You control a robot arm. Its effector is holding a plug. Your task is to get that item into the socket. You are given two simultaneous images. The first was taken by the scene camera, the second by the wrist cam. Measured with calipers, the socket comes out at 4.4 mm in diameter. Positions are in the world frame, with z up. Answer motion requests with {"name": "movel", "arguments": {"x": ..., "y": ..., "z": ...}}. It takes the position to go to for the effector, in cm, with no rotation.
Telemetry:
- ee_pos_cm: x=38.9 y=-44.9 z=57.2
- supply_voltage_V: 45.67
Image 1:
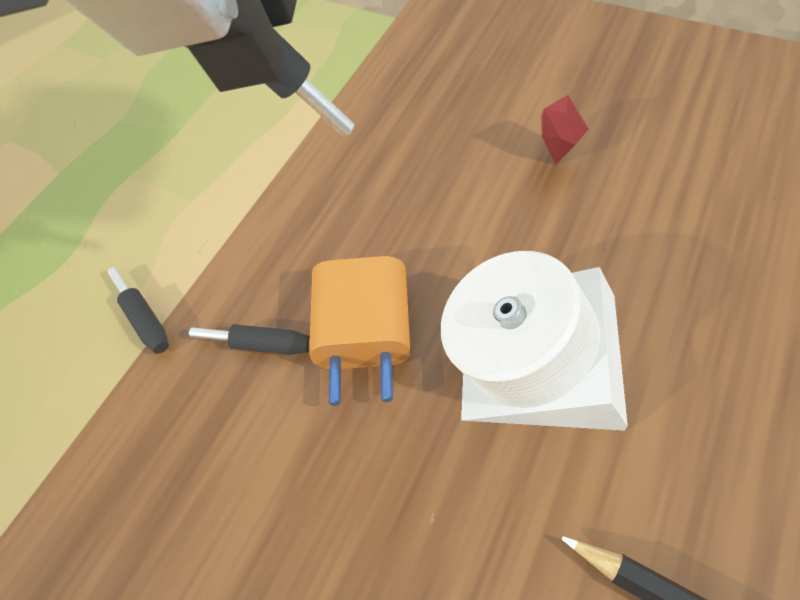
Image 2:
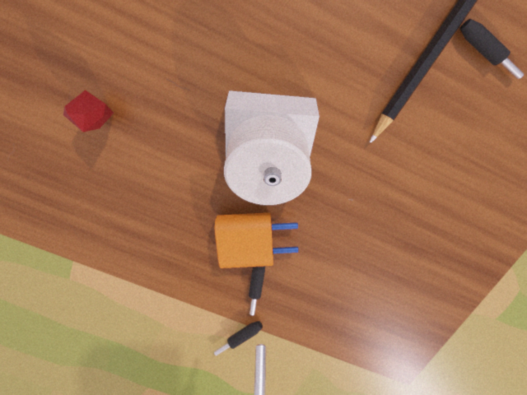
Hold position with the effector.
{"name": "movel", "arguments": {"x": 38.9, "y": -44.9, "z": 57.2}}
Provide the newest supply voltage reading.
45.67 V
